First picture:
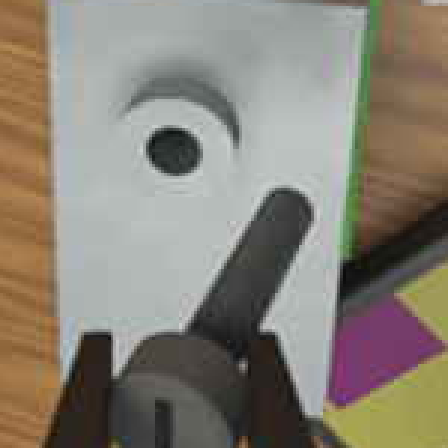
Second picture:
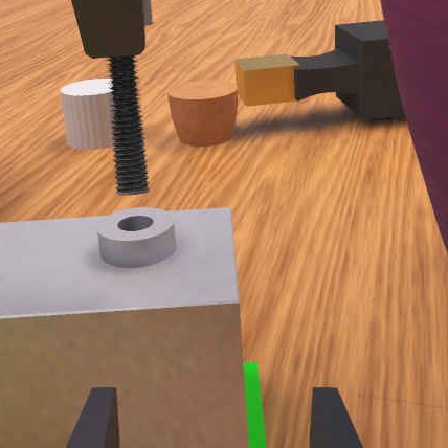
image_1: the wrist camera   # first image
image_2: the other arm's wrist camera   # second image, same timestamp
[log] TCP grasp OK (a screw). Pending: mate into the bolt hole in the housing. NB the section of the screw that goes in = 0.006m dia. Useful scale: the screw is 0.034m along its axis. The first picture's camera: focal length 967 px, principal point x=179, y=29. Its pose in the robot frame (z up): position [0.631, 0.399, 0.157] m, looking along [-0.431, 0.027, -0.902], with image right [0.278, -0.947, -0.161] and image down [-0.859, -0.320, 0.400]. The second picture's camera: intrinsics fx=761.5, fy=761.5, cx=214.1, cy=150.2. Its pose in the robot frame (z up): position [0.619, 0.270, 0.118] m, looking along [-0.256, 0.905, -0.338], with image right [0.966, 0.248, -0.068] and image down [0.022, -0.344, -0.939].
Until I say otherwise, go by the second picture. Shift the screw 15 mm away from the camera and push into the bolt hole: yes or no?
No. Swing the screw's tail end 13° toward the camera, pivoting on its tip. Then make that move, and guide it straight in.
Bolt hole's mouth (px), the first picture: x=174, y=152
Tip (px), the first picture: x=288, y=209
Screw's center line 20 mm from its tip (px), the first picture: x=226, y=323
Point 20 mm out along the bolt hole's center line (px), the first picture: x=142, y=248
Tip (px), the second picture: x=132, y=192
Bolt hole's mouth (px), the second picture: x=135, y=223
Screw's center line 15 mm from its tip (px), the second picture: x=125, y=106
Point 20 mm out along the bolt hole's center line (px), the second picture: x=124, y=127
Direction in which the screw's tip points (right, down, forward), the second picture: [0.07, 0.99, 0.11]
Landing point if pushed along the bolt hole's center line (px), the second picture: x=140, y=258
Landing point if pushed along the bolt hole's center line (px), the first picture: x=294, y=149
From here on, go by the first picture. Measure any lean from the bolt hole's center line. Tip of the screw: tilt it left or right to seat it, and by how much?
Left by 13°
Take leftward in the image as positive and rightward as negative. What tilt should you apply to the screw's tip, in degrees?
13°
